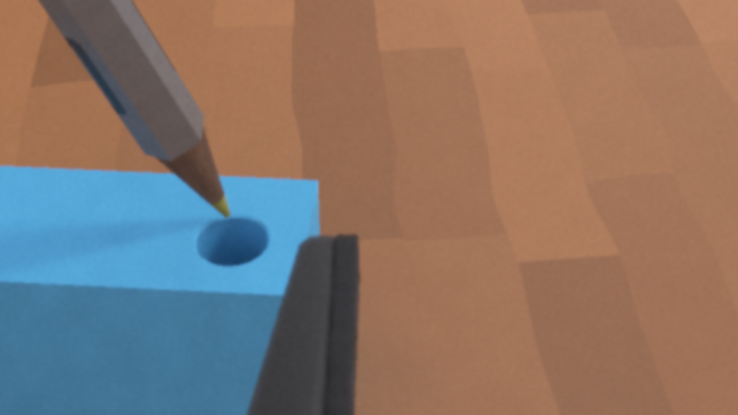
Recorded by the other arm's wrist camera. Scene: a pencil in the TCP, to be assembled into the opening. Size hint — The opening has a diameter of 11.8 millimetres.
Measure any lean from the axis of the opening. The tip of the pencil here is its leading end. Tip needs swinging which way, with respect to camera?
Toward the camera.
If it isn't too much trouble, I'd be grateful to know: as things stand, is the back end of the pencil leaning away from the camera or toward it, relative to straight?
Toward
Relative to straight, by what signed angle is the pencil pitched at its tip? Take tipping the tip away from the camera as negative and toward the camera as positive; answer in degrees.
-8°
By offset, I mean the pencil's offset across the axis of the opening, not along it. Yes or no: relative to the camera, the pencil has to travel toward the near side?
Yes
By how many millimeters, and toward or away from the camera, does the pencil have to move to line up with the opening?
5.4 mm toward the camera.
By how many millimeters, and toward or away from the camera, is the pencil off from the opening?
5.4 mm away from the camera.
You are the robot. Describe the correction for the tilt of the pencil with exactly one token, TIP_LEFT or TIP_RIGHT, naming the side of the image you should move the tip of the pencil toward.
TIP_LEFT
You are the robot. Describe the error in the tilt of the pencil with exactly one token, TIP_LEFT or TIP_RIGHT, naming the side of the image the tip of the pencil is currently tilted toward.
TIP_RIGHT
